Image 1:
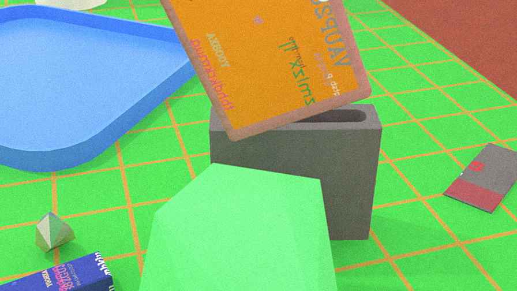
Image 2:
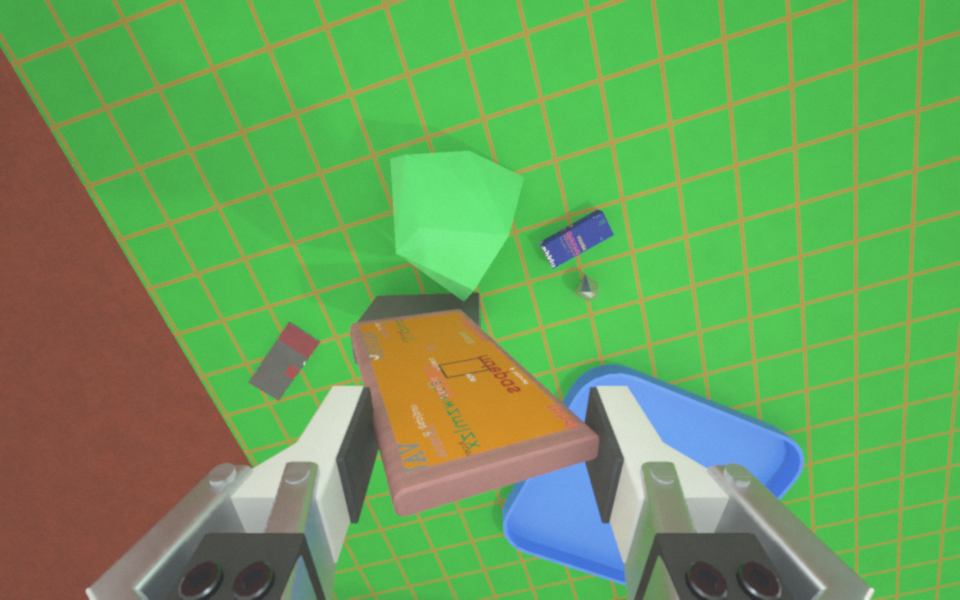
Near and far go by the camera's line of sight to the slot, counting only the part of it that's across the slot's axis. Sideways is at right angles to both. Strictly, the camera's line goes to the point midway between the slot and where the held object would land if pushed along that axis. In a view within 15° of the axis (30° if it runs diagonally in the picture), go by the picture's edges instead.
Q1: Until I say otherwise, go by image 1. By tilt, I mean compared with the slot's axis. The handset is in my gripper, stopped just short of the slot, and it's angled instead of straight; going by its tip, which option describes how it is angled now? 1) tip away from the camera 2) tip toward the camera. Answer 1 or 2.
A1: 1
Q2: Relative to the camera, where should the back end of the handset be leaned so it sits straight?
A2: Away from the camera
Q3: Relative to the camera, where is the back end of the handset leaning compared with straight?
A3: Toward the camera
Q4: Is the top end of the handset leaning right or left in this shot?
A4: Left.
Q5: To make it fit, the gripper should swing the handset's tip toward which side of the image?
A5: Left
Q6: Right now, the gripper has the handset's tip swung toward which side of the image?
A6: Right
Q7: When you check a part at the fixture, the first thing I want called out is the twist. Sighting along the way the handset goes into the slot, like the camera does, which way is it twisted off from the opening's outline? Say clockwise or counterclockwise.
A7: clockwise
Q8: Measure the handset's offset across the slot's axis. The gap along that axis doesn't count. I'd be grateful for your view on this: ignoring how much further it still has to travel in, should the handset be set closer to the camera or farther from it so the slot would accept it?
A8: farther
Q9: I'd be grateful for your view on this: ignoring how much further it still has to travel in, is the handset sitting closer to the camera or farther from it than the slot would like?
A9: closer
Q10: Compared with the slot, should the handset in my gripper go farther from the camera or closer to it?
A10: It should go farther from the camera.
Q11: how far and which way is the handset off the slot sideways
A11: 1.9 mm right
